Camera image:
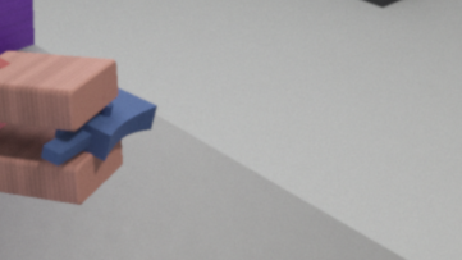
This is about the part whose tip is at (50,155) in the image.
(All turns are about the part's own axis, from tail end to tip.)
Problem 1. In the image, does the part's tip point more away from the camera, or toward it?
Toward
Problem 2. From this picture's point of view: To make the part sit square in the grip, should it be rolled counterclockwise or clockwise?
Counterclockwise
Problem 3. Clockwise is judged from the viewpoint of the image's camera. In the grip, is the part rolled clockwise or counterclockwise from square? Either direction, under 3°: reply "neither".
Clockwise
